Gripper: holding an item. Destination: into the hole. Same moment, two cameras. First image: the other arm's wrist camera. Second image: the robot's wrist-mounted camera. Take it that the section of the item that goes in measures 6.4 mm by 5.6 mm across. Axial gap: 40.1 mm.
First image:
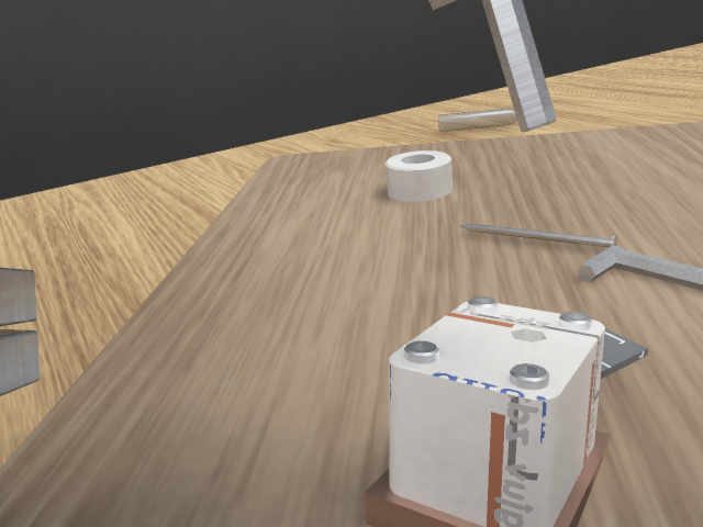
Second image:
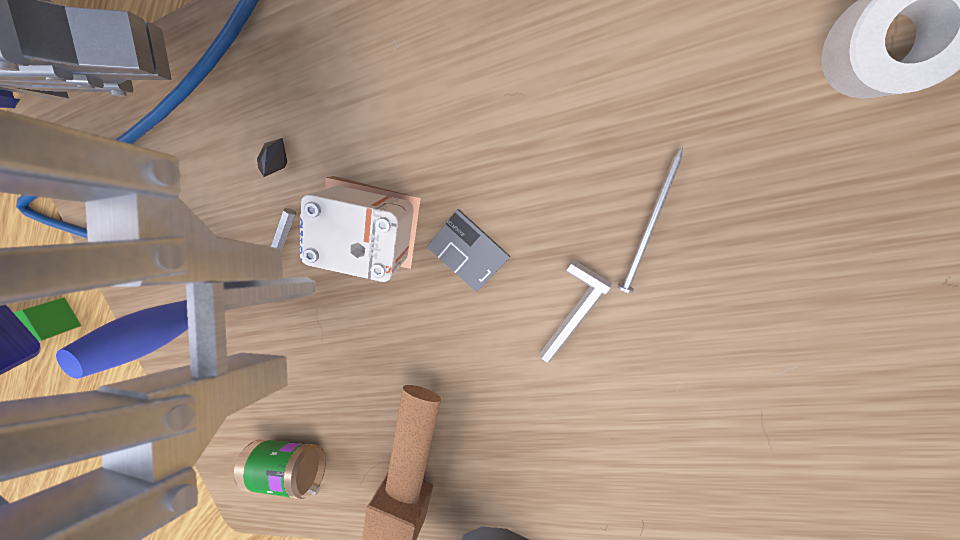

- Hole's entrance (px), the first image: (528, 335)
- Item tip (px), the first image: (539, 127)
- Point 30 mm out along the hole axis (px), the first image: (537, 183)
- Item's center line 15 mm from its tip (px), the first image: (514, 45)
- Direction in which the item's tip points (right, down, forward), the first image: [0.31, 0.95, 0.09]
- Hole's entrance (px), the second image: (357, 250)
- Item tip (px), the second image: (307, 286)
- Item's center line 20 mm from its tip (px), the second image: (273, 290)
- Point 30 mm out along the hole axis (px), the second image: (325, 276)
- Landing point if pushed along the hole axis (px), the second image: (355, 249)
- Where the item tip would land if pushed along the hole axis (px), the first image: (527, 337)
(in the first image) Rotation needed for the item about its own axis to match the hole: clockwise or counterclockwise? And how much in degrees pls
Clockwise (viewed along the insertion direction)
14° clockwise
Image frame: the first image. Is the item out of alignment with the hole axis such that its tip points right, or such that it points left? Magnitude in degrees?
19° right
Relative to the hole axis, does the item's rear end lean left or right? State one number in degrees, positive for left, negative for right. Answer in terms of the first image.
19
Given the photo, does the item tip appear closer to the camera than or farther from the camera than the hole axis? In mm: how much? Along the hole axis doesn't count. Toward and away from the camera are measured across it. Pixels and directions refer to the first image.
1.0 mm closer
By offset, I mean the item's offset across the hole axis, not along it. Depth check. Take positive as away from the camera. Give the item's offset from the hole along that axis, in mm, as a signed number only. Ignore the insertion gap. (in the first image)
-1.0
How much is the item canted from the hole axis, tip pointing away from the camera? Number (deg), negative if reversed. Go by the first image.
-5
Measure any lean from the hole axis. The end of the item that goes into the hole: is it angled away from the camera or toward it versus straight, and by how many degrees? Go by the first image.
Toward the camera, 5°
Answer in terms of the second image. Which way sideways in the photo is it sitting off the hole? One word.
left
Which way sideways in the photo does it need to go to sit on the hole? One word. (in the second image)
right
